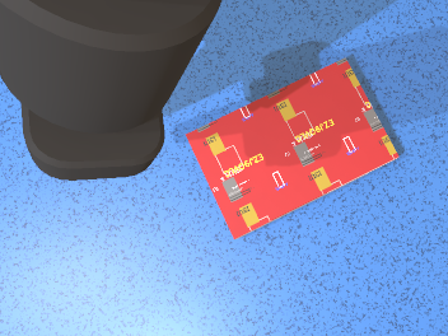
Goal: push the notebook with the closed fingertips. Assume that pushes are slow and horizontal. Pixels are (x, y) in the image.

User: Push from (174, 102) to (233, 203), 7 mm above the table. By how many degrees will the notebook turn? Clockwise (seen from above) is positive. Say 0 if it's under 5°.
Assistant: -39
